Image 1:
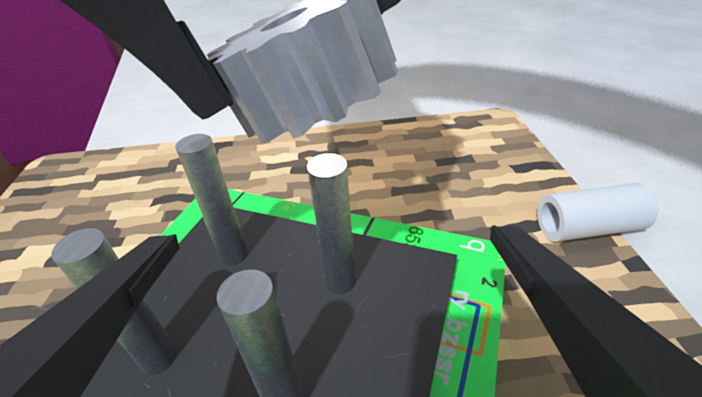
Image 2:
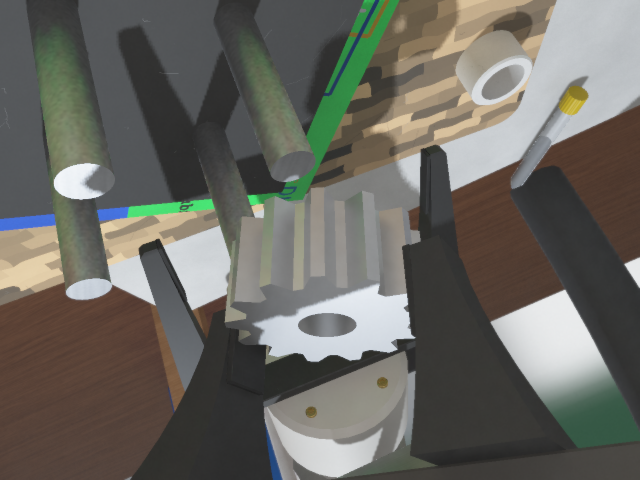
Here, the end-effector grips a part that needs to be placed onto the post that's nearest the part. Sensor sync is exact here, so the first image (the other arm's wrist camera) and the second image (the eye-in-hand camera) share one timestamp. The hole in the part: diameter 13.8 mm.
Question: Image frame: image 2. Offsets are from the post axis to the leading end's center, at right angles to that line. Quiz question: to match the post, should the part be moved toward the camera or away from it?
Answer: Toward it
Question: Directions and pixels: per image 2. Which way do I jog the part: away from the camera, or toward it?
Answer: toward
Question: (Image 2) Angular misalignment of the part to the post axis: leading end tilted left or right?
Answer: right
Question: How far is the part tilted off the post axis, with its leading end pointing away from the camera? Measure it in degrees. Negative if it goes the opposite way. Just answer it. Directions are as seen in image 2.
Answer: +9
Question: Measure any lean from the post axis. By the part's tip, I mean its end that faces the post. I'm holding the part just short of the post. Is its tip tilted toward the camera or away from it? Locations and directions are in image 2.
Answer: Away from the camera.
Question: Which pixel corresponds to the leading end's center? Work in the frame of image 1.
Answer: [320, 95]
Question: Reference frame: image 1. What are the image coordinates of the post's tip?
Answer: [327, 164]
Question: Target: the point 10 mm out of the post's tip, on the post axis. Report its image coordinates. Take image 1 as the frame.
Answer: [324, 139]
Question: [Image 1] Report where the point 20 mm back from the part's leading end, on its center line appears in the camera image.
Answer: [288, 27]
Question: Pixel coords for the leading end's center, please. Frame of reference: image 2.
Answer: [326, 245]
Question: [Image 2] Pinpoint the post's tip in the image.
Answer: [293, 166]
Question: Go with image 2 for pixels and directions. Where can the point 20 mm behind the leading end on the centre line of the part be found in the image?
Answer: [327, 316]
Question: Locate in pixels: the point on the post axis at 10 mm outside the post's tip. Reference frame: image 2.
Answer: [305, 195]
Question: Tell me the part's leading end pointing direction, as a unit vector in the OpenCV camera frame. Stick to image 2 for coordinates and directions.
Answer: [-0.01, -0.84, 0.54]
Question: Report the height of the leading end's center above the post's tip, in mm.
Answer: 25.4 mm
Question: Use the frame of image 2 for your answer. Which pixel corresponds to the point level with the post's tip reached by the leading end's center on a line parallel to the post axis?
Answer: [294, 168]
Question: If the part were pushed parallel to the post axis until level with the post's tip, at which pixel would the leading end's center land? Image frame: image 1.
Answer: [328, 166]
